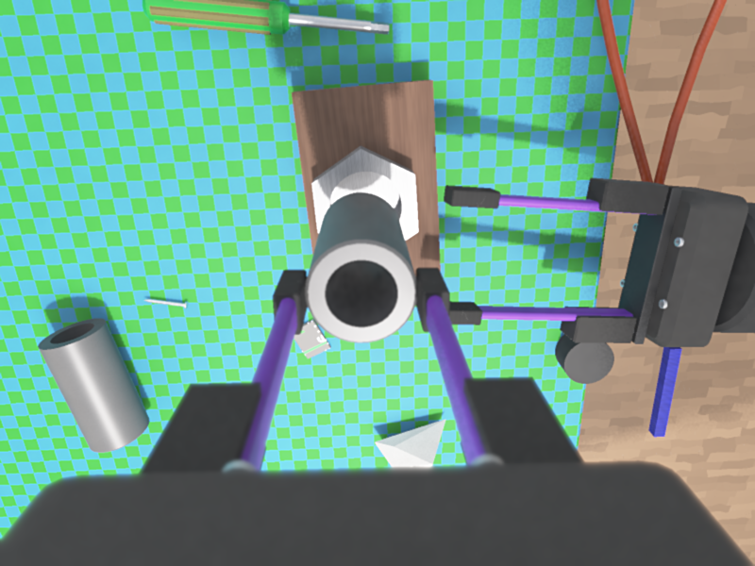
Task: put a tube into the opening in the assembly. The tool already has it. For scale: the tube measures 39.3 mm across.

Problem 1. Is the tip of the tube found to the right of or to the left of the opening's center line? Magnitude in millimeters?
2.9 mm left
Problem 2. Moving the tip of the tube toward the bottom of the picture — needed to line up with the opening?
no
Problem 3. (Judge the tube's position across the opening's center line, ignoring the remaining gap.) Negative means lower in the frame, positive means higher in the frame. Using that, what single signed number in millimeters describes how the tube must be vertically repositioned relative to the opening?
+1.8 mm
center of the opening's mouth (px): x=366, y=208
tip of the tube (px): x=361, y=231
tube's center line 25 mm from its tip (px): x=361, y=247
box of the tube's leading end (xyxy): [320, 191, 401, 269]
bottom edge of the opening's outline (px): x=366, y=243
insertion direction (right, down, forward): [-0.03, -0.36, 0.93]
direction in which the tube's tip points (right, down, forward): [-0.03, -0.36, 0.93]
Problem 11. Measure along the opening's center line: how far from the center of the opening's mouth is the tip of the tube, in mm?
Hard to tell when looking along the axis: about 20 to 50 mm. A look from the side would help.
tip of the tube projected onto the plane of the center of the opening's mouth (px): x=360, y=211
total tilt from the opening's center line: 0°
